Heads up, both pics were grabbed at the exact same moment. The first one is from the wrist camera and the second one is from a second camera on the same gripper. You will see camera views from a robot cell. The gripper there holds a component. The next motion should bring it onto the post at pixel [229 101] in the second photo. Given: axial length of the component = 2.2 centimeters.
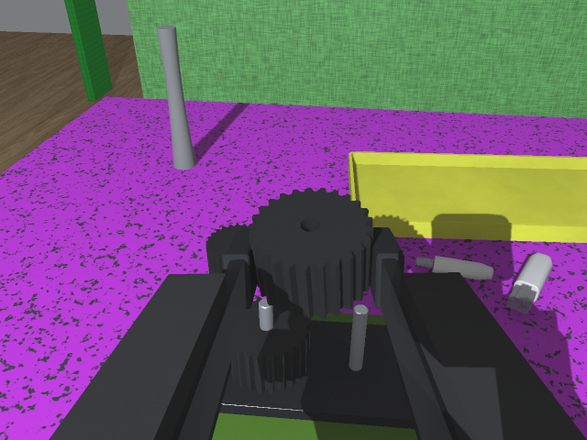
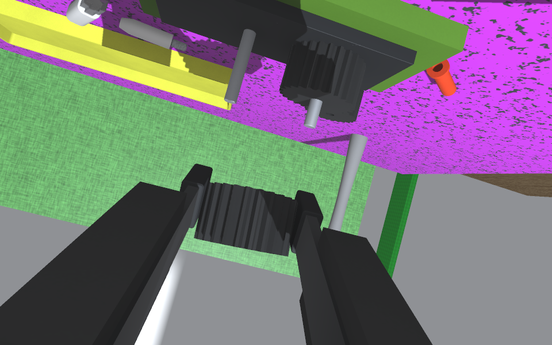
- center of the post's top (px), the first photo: (361, 308)
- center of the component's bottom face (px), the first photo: (313, 274)
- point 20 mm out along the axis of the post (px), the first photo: (364, 271)
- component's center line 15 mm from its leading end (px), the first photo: (311, 241)
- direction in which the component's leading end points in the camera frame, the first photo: [0.07, 0.76, 0.64]
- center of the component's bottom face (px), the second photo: (252, 193)
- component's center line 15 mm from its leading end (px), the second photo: (244, 229)
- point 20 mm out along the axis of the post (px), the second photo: (218, 142)
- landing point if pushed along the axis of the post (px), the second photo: (277, 103)
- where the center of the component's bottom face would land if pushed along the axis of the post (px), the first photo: (311, 354)

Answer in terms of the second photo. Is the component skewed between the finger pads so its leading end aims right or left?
left

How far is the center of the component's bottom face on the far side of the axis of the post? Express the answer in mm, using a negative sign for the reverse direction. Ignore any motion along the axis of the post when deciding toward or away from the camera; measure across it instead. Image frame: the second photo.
-25.7

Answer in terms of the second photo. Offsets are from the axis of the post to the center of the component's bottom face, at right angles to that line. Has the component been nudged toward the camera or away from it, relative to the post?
Toward it

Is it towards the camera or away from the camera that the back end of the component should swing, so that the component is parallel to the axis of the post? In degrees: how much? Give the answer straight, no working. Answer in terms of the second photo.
7 degrees away

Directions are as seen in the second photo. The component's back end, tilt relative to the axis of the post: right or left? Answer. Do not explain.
right

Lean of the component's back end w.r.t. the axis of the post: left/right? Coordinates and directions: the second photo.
right

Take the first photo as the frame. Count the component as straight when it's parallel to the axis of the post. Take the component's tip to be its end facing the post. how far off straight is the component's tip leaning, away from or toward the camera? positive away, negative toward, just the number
+8°

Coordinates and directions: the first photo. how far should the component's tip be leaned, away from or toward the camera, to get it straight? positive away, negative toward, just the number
-8°
